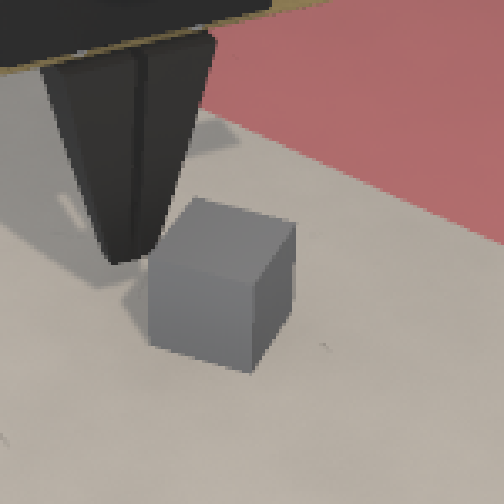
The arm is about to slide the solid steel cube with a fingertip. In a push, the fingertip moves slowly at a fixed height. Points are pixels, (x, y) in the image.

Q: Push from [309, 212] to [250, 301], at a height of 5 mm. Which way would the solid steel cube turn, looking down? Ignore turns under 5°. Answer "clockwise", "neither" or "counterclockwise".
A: clockwise
